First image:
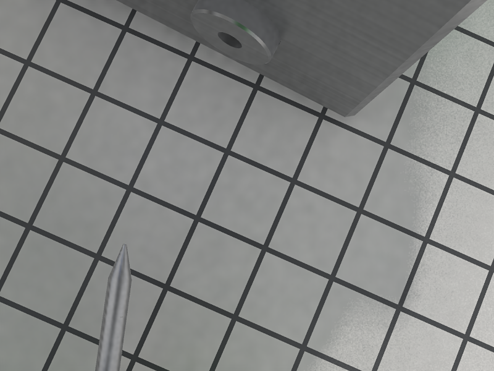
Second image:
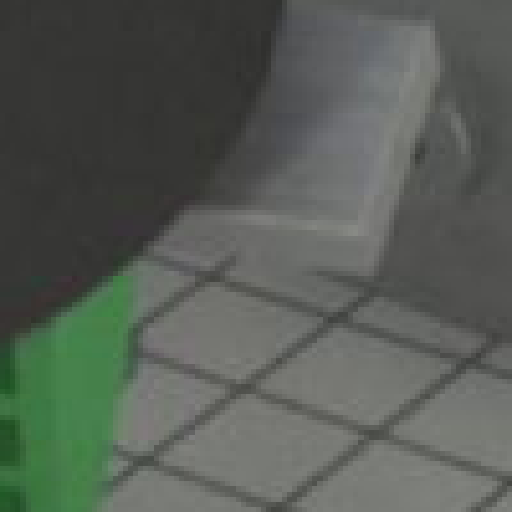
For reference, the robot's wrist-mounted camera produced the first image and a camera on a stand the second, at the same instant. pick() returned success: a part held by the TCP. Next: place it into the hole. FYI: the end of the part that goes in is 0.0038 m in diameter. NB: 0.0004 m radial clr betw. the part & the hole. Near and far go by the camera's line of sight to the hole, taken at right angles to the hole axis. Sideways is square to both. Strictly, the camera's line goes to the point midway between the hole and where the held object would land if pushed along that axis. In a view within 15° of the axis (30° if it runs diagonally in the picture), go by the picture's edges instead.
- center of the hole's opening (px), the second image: (403, 142)
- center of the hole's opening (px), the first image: (229, 40)

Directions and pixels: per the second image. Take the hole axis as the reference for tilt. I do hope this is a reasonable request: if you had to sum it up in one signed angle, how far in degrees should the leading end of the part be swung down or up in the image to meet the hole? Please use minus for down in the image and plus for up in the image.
-13°

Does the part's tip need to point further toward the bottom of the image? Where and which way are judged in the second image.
Yes
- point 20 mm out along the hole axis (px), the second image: (269, 227)

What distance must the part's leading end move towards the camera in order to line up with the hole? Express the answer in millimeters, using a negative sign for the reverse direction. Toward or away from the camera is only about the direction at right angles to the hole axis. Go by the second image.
1
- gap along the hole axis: 38 mm
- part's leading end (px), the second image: (141, 331)
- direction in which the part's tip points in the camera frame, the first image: [0.11, -0.99, 0.11]
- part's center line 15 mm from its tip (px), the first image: (112, 336)
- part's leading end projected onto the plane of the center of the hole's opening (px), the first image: (230, 45)
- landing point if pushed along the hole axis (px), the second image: (404, 164)

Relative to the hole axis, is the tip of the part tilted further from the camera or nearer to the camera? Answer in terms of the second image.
further

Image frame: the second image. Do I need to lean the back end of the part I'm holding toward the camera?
No.
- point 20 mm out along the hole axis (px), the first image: (174, 144)
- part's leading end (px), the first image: (124, 244)
